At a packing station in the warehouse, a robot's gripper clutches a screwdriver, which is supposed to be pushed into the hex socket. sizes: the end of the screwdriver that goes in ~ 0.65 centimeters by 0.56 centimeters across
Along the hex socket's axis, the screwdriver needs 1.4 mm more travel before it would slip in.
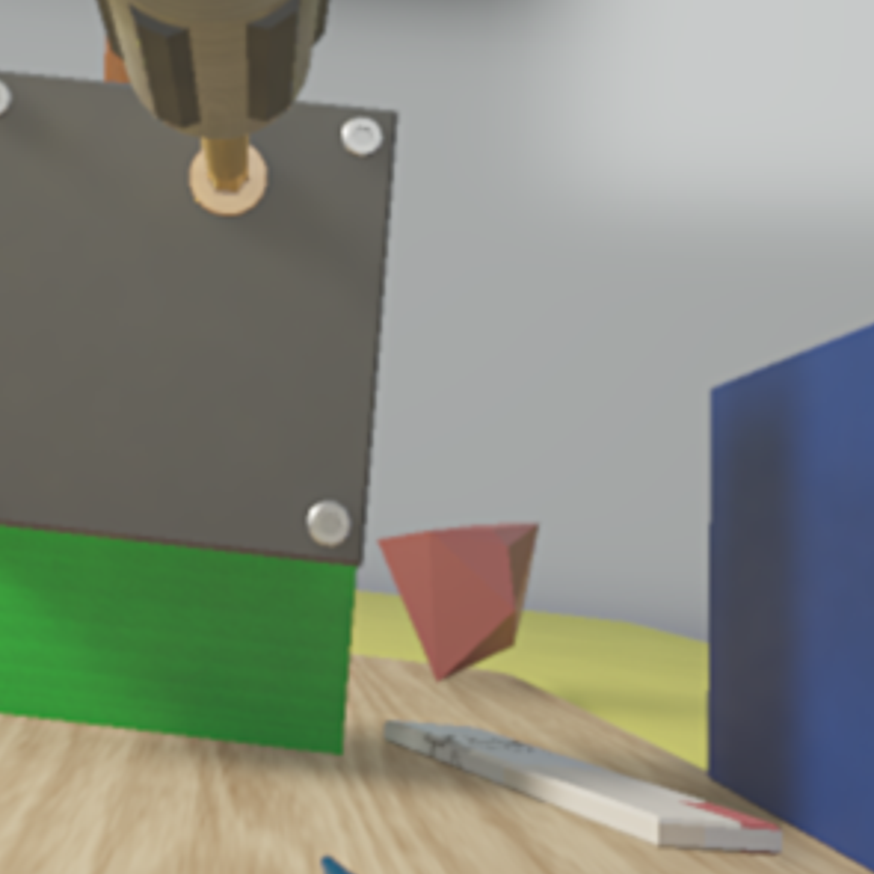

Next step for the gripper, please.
Turn the screwdriver 3° clockwise, as seen from its tail end. Then push it straight in.
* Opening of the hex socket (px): (228, 176)
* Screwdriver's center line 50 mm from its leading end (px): (221, 81)
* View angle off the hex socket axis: 13°
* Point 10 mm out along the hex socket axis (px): (227, 161)
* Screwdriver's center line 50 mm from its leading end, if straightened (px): (221, 81)
